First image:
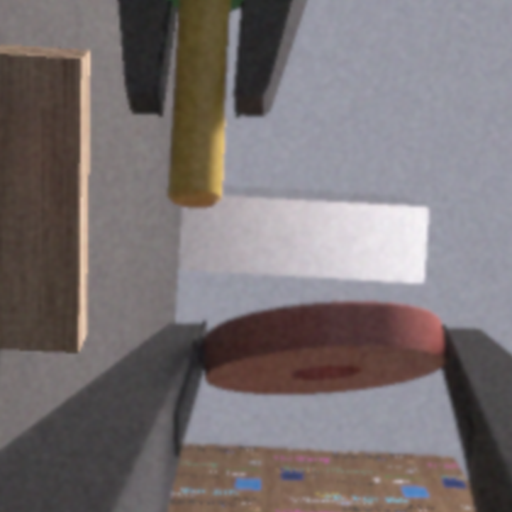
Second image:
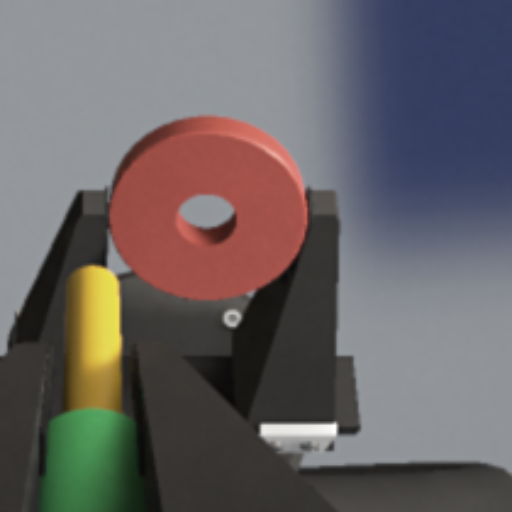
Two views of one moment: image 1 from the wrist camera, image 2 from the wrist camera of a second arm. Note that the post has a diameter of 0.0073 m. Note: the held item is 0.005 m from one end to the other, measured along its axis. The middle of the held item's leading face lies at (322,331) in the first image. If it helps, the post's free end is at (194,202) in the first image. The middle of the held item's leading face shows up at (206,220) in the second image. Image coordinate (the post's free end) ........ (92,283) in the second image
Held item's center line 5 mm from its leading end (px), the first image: (325,370)
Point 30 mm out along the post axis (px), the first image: (181,430)
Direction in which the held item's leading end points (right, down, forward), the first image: [-0.07, -0.93, 0.35]
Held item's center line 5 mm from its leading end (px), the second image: (206,203)
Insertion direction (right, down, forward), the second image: [0.00, 0.56, -0.83]
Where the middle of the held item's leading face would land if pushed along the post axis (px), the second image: (217,290)
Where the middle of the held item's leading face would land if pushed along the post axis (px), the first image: (324,201)
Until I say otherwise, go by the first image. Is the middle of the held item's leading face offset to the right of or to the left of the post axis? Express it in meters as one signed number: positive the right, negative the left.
0.0174
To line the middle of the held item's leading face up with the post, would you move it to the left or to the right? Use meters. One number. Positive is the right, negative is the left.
-0.0174
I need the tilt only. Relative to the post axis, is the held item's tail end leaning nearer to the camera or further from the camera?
Nearer
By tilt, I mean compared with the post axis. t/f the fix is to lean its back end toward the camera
false
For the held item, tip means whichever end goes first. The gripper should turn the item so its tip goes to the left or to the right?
So the tip goes to the right.
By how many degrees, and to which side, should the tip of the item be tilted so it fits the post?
5° to the right
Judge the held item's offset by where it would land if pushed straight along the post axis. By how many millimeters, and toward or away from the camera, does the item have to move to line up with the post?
2.3 mm away from the camera.
